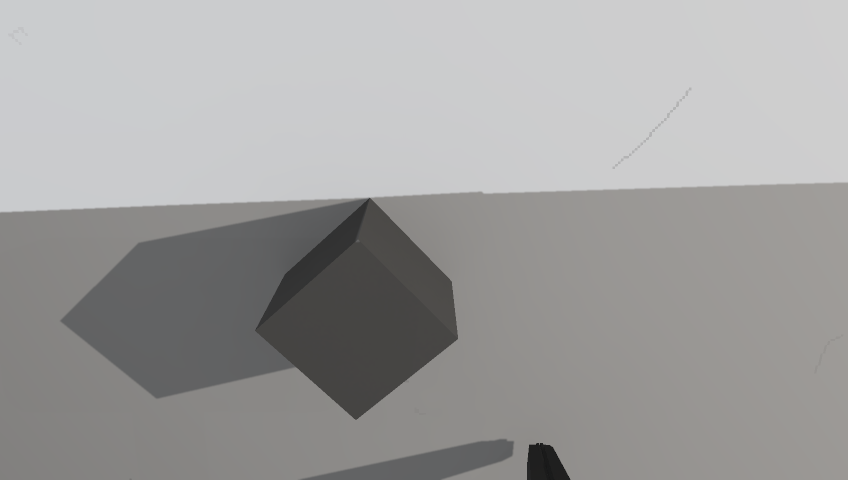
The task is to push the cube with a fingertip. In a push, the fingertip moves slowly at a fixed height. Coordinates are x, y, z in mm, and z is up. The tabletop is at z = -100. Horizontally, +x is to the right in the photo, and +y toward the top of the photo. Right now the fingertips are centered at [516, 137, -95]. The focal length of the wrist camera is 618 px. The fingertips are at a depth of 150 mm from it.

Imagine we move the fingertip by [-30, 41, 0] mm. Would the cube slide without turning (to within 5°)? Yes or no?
No

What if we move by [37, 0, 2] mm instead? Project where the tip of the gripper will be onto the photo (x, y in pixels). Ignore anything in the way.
[694, 457]

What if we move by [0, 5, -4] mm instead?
[537, 425]
